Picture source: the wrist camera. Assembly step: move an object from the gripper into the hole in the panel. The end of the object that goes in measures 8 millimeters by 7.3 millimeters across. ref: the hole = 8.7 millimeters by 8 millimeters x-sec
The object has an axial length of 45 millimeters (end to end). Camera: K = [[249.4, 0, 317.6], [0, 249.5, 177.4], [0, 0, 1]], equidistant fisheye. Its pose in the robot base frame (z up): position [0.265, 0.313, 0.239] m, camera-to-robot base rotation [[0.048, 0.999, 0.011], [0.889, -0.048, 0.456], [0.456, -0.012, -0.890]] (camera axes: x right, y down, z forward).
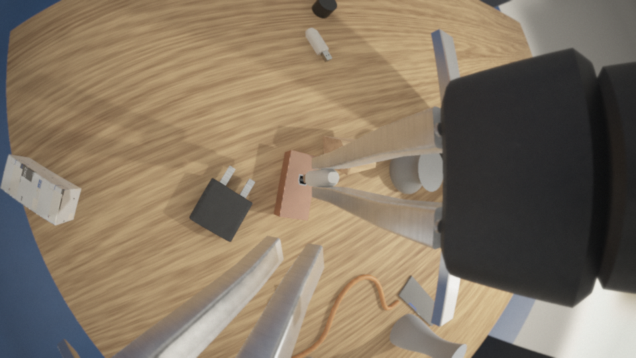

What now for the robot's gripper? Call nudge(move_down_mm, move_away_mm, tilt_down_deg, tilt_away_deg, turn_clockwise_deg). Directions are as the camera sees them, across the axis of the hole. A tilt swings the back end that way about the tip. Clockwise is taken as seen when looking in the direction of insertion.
nudge(1.2, 6.0, 1, 0, 11)
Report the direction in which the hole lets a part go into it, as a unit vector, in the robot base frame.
[0.00, 0.00, -1.00]
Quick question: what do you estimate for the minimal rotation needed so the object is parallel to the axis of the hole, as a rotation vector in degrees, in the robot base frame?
[0, 1, 0]
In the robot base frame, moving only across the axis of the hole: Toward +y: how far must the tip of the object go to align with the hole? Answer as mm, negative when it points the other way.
6.0
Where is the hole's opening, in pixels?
x=303, y=180
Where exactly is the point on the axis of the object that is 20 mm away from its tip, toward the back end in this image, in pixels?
x=317, y=178
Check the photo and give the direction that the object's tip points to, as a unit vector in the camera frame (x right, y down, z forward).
[-0.46, 0.03, 0.89]
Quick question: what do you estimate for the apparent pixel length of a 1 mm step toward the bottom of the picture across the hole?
1.0
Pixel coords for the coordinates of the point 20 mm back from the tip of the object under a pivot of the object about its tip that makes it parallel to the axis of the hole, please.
x=317, y=178
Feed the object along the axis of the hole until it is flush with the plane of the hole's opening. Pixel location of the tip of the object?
x=297, y=179
